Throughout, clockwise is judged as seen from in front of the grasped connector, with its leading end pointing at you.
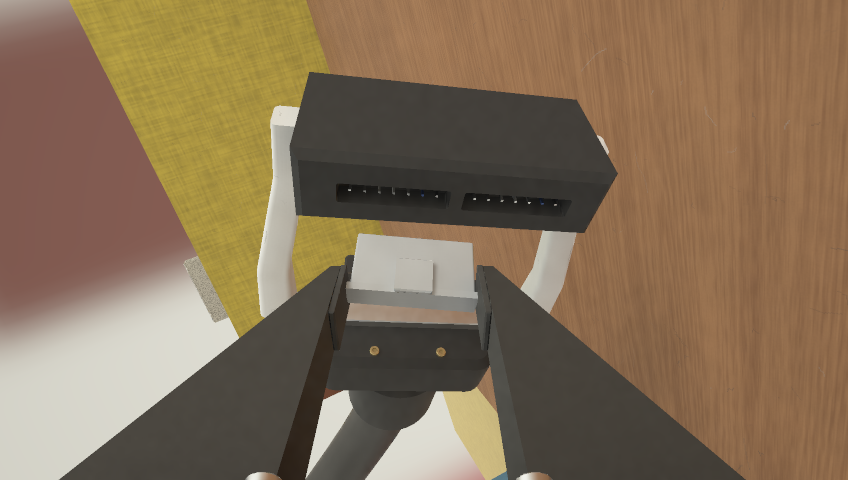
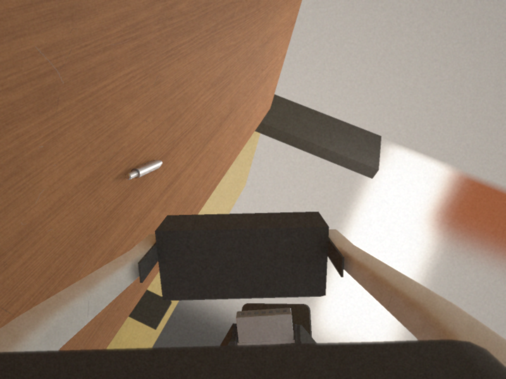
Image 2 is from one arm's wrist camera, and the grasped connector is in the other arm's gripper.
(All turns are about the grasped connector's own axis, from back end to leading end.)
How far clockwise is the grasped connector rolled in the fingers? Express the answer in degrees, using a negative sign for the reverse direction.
-5.1

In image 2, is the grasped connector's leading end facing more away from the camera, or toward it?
Toward

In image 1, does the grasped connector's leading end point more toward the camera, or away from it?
Away
